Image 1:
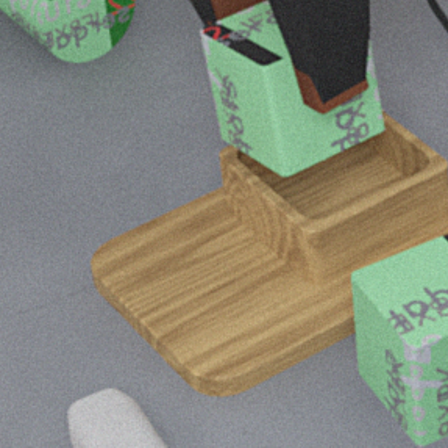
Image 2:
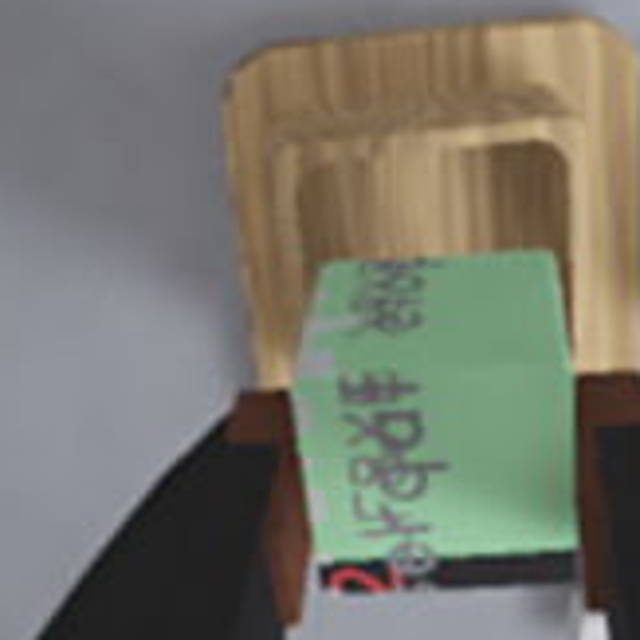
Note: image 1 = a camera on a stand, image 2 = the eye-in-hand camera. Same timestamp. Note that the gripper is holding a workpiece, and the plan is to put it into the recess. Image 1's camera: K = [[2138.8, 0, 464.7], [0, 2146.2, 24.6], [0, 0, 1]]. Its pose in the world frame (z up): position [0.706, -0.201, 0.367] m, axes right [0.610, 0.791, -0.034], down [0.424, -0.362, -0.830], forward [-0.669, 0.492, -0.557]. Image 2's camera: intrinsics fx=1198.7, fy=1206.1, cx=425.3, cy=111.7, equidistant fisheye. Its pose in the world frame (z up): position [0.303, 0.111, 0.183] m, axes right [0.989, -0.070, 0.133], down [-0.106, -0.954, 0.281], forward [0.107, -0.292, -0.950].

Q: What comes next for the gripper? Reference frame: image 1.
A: Tilt the workpiece's back end 5° right and 8° towards the camera, pivoting on its leading end. Move the workpiece 7.2 mm right. Then slide it straight in.
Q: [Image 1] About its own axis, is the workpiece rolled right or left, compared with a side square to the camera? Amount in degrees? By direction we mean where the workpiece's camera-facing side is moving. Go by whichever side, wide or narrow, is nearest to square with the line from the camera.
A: 28° right
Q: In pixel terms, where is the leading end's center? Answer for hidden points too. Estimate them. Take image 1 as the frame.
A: (303, 133)
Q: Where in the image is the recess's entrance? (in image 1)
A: (332, 157)
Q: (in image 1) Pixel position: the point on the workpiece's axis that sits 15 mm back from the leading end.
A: (293, 83)
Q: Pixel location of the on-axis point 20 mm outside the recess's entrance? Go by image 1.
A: (327, 96)
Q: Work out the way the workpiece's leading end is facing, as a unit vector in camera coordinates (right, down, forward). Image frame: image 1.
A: [0.13, 0.89, 0.44]
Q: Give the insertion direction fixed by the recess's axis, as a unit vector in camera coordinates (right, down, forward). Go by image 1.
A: [0.03, 0.83, 0.56]
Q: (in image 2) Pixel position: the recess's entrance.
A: (440, 278)
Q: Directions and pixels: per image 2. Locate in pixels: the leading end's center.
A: (444, 359)
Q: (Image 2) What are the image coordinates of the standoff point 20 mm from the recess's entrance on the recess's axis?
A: (462, 341)
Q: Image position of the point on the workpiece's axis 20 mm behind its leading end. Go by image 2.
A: (441, 435)
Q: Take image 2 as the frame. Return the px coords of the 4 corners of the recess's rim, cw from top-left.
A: (290, 165), (568, 134), (575, 378), (320, 411)
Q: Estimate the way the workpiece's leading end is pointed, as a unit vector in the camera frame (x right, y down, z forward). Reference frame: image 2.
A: [0.03, -0.29, 0.96]
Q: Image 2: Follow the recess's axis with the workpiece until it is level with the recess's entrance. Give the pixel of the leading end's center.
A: (433, 325)
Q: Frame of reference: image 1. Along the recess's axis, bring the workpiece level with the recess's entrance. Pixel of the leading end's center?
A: (306, 166)
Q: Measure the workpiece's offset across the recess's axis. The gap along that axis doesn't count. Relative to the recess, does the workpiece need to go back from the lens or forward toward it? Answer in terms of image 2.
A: Forward toward the lens, 7.0 mm.
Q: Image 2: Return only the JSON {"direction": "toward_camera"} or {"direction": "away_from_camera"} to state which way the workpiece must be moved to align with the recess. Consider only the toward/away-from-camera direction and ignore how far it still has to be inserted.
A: {"direction": "toward_camera"}
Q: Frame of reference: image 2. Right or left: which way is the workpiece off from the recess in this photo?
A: It's off to the left.
